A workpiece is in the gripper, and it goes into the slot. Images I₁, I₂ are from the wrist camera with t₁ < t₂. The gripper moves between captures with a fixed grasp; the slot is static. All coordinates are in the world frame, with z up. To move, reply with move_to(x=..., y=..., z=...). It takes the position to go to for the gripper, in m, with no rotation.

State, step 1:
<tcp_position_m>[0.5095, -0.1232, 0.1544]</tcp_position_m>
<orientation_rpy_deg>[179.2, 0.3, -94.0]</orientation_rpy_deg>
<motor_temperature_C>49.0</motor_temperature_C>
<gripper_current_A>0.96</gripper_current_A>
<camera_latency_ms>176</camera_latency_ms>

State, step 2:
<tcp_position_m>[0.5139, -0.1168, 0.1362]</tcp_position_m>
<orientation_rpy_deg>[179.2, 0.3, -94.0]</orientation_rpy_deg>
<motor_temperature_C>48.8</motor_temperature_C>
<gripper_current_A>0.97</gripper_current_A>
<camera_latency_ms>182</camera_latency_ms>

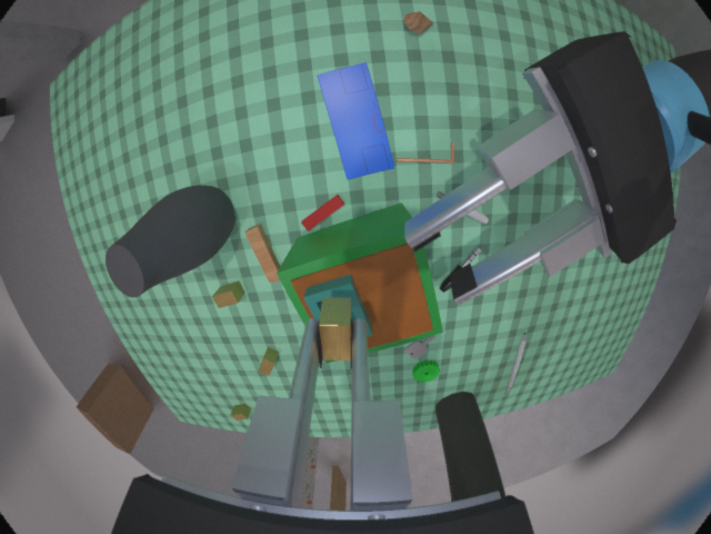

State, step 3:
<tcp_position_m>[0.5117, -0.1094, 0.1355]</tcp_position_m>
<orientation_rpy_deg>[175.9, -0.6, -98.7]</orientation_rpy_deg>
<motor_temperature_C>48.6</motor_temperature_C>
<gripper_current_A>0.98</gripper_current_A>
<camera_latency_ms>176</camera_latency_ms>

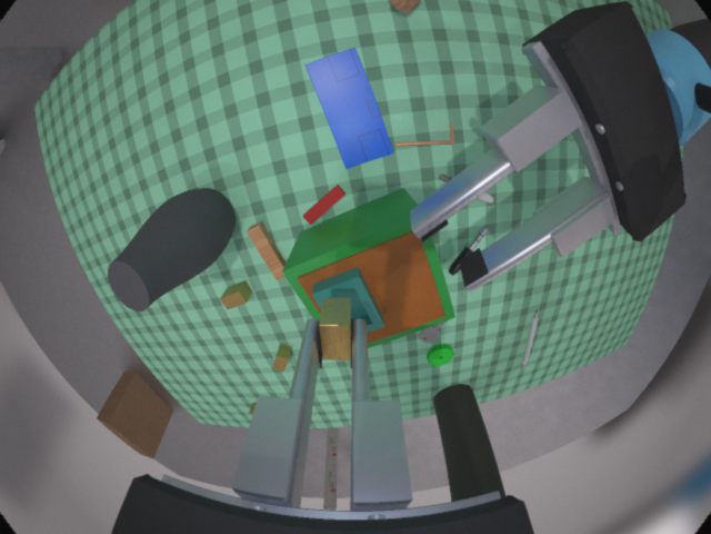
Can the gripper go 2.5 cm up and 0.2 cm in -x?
move_to(x=0.5097, y=-0.1094, z=0.1605)

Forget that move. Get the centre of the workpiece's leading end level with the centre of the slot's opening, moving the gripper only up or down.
move_to(x=0.5117, y=-0.1094, z=0.1115)
